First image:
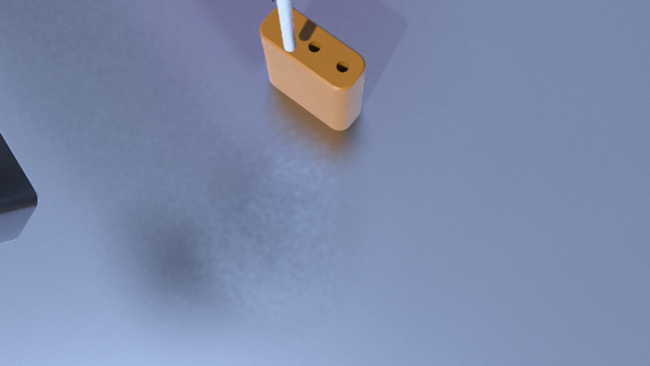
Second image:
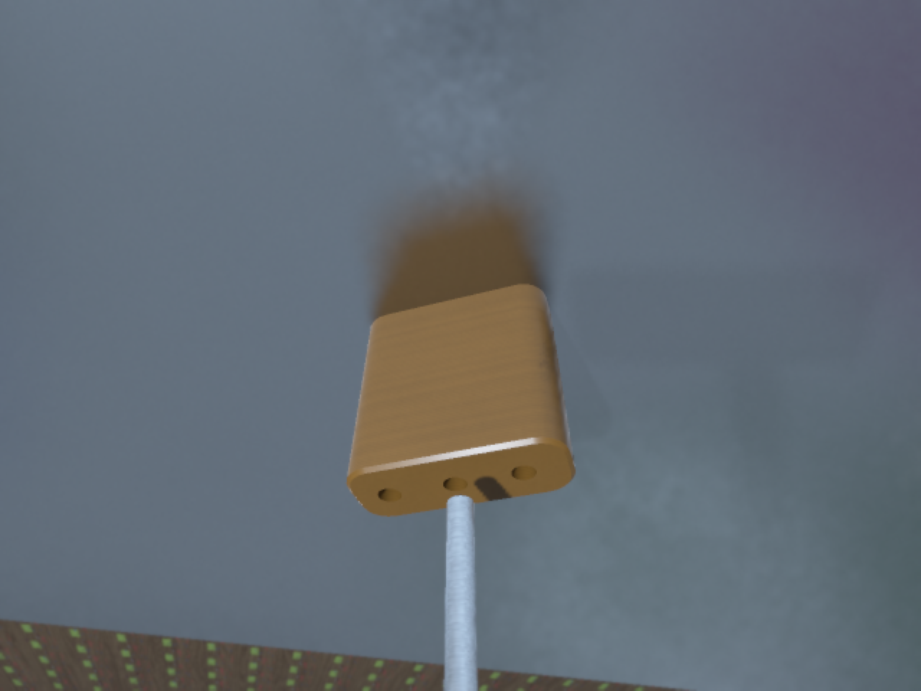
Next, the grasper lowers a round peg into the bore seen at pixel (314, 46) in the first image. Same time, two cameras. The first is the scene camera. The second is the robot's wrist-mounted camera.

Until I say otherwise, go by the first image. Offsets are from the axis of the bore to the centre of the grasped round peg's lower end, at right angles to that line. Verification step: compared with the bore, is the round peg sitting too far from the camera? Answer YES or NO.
NO

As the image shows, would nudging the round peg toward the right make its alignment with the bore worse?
No

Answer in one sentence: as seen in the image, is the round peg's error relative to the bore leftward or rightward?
Its error is leftward.
